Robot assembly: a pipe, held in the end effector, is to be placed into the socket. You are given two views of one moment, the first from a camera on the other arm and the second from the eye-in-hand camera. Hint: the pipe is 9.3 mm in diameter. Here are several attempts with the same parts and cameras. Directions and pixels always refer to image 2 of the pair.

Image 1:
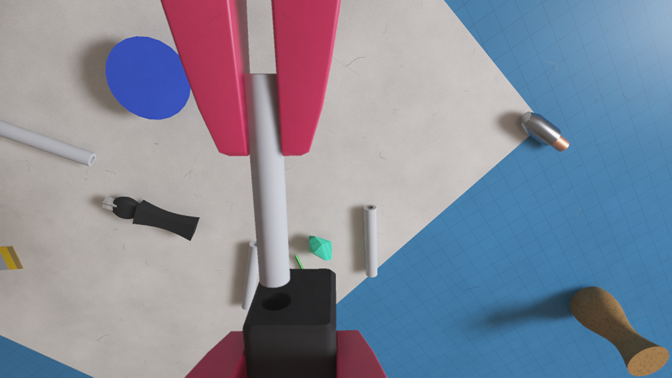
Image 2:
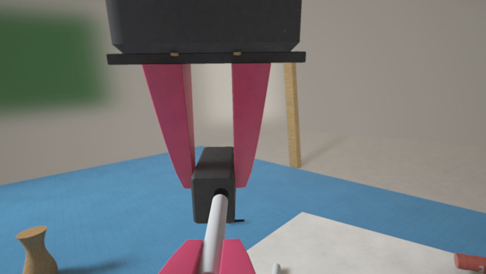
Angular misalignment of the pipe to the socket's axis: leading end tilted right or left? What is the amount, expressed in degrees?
0°

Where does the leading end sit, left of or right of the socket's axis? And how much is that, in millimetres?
0 mm

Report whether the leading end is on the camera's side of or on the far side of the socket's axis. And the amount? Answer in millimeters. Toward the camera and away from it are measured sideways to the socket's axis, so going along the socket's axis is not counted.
0 mm

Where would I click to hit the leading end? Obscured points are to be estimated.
(220, 201)

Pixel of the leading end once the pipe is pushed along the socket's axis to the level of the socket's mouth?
(221, 194)

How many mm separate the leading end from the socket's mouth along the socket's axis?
8 mm

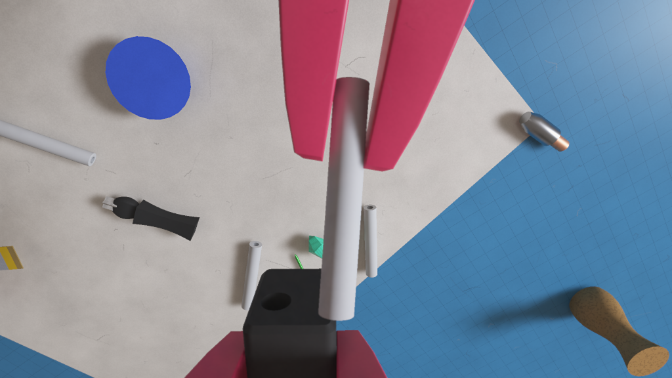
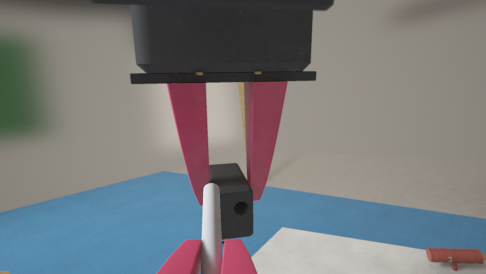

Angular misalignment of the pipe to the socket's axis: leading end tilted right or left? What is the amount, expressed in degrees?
8° right

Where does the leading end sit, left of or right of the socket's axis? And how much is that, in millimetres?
14 mm left

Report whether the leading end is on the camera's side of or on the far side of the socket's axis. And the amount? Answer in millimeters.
22 mm to the camera's side

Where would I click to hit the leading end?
(211, 189)

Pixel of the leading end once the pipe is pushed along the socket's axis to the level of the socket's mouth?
(210, 184)

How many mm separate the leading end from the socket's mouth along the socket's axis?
9 mm

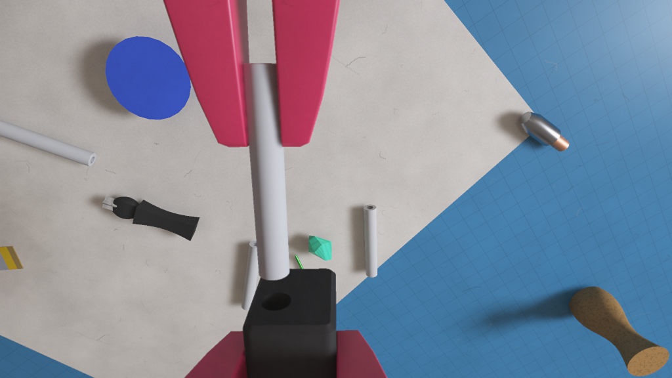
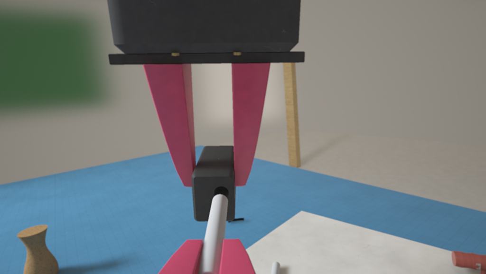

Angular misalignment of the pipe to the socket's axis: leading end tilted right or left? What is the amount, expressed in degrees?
0°

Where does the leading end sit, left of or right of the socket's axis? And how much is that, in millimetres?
0 mm

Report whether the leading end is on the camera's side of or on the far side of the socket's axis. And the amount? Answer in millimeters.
0 mm

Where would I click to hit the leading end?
(220, 201)

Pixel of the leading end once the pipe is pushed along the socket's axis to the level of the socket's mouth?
(221, 193)

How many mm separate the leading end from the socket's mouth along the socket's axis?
10 mm
